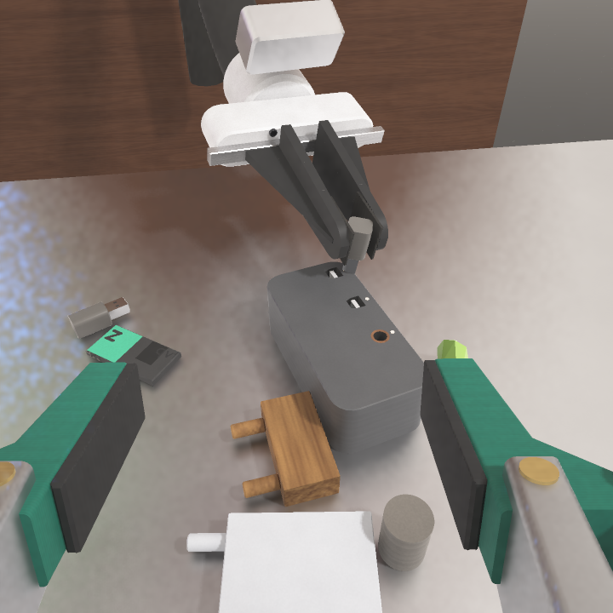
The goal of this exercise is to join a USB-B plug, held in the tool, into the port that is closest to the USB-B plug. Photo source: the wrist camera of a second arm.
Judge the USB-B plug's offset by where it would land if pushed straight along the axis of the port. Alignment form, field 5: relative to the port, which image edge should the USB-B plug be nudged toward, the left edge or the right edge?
Left edge

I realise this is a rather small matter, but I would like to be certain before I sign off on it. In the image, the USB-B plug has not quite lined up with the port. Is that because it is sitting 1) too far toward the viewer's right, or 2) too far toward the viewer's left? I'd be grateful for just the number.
1

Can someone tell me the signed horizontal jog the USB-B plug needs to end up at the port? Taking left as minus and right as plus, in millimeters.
-8 mm

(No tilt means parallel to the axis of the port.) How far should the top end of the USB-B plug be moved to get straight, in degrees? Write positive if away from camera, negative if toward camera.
+9°

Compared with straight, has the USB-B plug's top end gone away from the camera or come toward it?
Toward

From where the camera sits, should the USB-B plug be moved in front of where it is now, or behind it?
in front

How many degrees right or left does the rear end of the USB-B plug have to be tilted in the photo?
8° left.

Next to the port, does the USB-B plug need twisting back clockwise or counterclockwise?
counterclockwise
